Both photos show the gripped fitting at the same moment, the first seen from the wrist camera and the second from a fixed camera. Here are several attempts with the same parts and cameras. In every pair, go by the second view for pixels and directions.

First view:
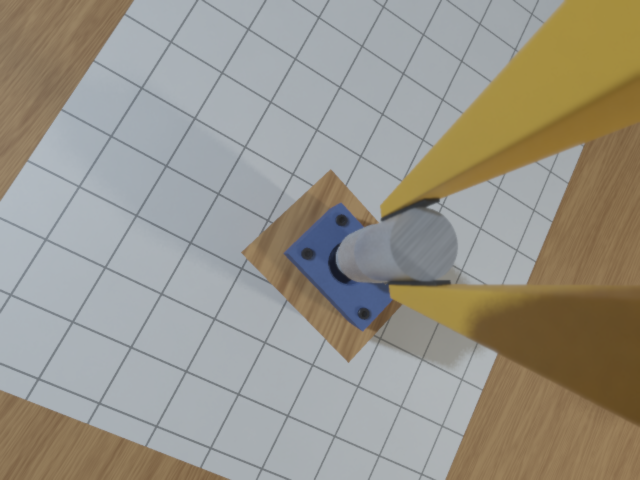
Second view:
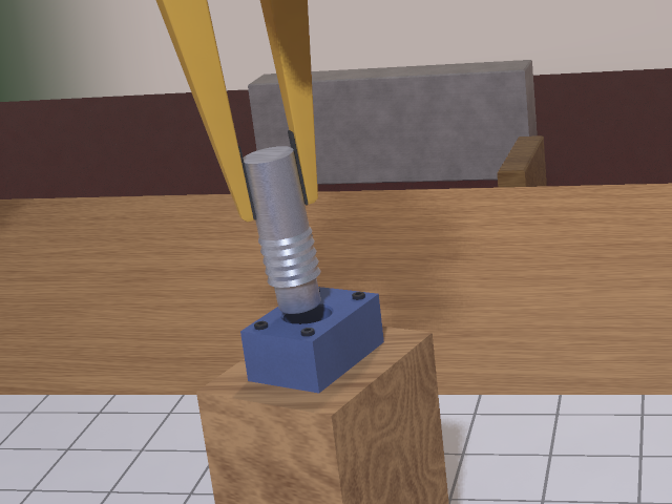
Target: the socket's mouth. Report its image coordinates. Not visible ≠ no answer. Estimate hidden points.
(307,313)

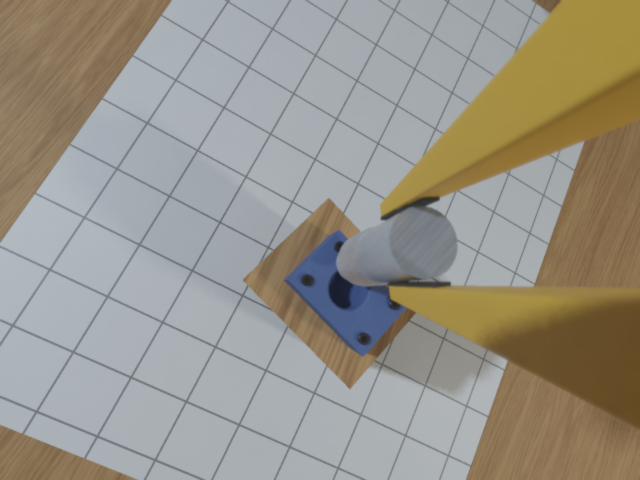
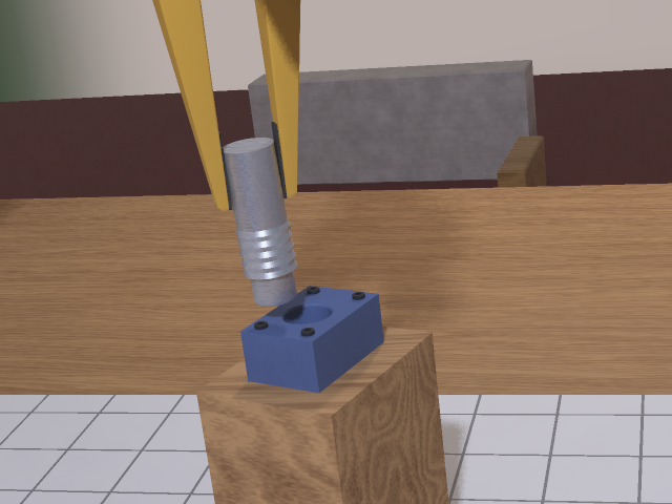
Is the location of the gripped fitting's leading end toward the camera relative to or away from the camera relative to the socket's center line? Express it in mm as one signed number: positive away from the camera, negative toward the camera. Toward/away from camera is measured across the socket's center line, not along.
-2
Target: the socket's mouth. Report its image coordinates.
(307,313)

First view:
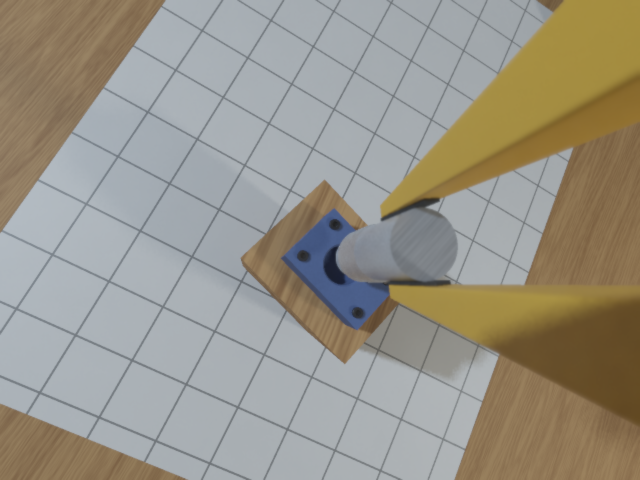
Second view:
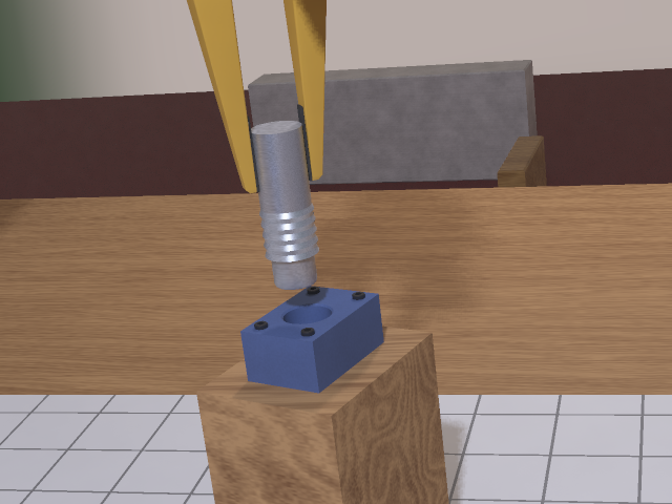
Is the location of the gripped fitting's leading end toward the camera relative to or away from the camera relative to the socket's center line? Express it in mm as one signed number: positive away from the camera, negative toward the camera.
0
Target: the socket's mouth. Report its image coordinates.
(307,313)

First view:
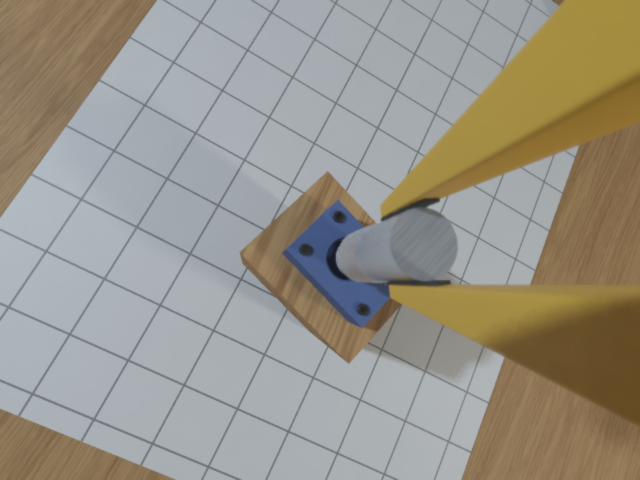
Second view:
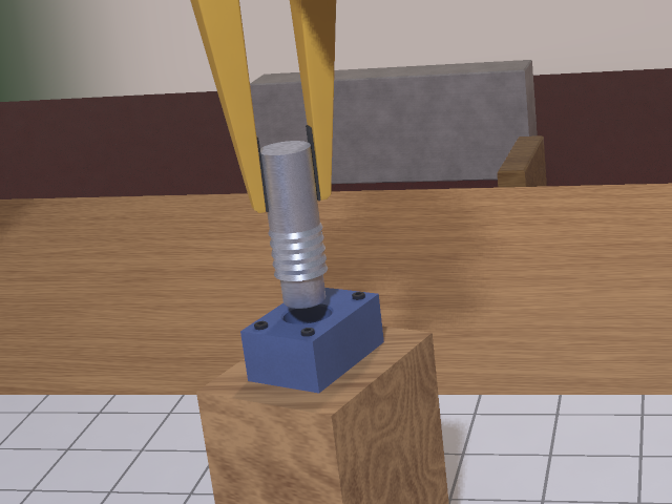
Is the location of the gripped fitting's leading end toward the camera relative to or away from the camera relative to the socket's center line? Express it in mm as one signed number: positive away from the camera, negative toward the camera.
1
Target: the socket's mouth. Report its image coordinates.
(307,313)

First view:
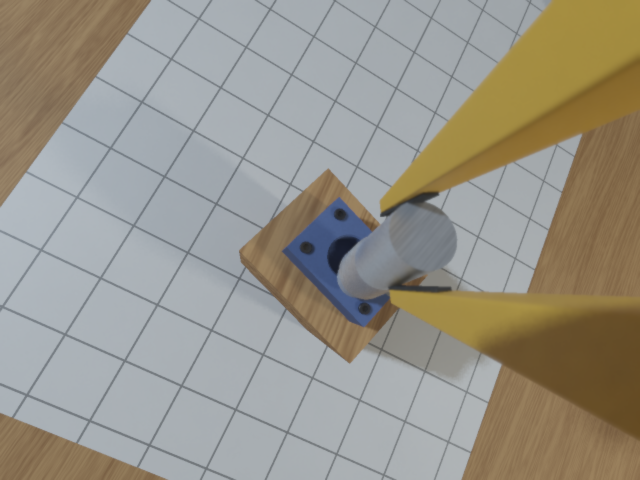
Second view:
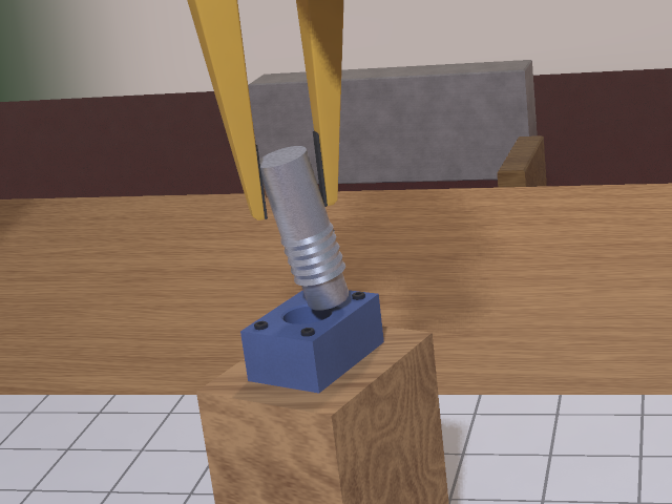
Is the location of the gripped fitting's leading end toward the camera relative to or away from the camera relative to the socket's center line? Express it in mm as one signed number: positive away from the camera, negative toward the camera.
3
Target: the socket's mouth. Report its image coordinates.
(307,313)
